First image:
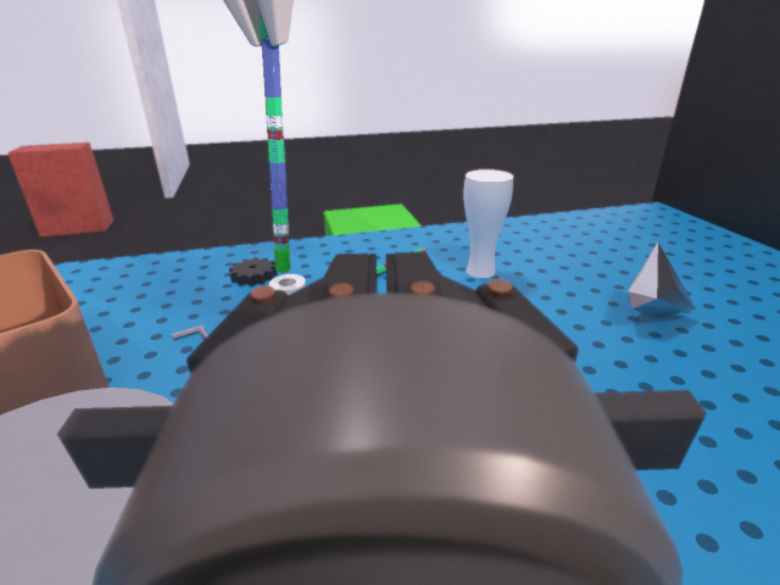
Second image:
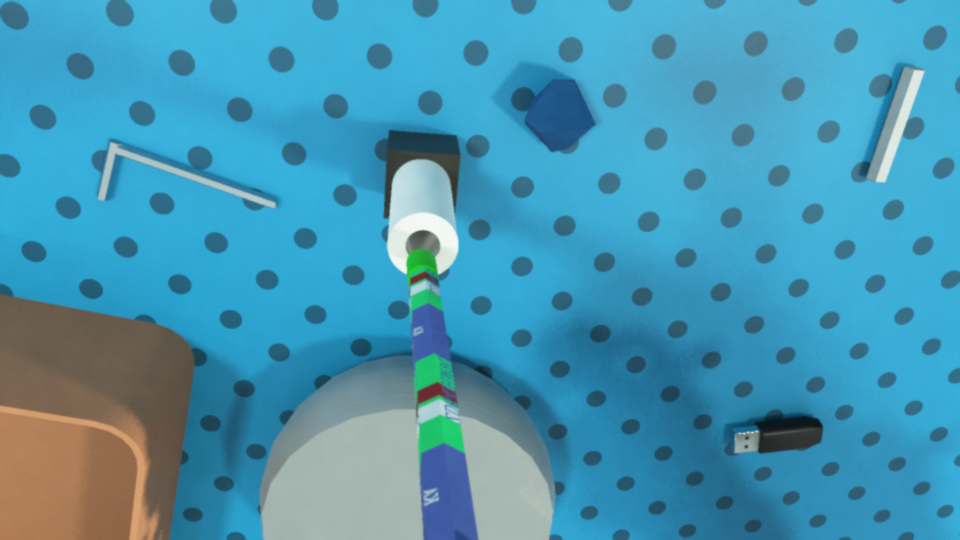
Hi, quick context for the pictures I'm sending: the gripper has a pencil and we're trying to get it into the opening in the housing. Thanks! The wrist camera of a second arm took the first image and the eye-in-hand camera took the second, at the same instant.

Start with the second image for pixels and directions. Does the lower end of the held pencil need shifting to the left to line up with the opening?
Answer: No

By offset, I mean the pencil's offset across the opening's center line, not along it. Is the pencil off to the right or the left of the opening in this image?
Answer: The left

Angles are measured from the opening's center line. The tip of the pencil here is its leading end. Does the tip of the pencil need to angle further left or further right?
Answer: Further right

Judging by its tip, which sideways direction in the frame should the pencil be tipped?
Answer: Right

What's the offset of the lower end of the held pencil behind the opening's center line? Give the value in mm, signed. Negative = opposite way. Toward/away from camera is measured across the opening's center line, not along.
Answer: 1.3

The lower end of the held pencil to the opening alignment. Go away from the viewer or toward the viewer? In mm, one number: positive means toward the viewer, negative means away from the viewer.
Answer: 1.3

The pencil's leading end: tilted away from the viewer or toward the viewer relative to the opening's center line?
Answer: Away

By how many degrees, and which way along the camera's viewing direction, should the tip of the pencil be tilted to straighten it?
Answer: 3° toward the camera
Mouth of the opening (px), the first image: (287, 282)
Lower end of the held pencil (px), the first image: (283, 270)
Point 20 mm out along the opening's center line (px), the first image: (283, 250)
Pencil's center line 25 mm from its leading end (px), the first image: (280, 229)
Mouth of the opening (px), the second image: (423, 246)
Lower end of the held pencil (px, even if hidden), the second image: (421, 261)
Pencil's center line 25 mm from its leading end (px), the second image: (424, 297)
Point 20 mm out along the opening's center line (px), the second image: (423, 275)
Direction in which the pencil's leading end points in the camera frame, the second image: [-0.11, -0.38, 0.92]
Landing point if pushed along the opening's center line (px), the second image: (420, 250)
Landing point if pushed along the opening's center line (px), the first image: (284, 282)
